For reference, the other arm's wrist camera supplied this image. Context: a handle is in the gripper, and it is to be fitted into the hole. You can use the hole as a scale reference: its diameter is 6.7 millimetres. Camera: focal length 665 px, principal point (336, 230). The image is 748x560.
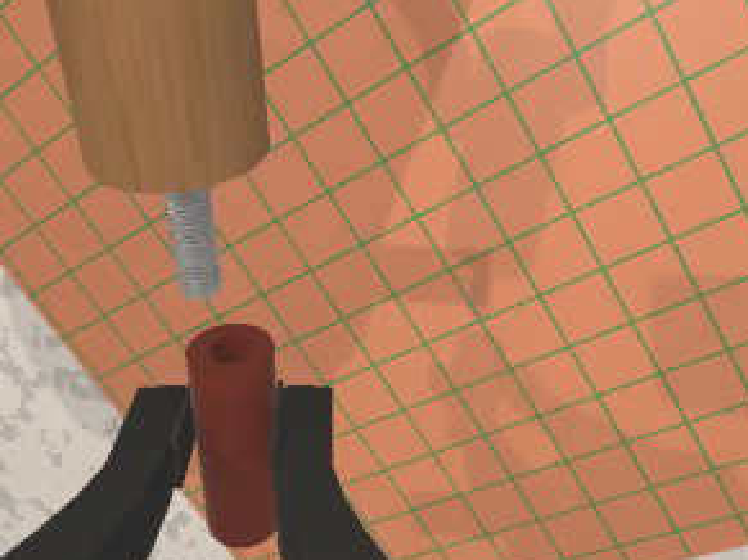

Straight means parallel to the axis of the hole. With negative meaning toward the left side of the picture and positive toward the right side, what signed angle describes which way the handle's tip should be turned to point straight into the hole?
-2°
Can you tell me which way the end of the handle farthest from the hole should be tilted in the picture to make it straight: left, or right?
Right
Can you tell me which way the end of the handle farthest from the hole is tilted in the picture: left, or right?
Left
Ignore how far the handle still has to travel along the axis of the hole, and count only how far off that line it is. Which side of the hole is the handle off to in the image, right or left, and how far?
Left, 3.2 mm
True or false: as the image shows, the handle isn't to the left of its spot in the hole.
False
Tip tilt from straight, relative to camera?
5° away from the camera.
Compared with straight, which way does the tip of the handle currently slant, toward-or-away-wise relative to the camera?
Away from the camera
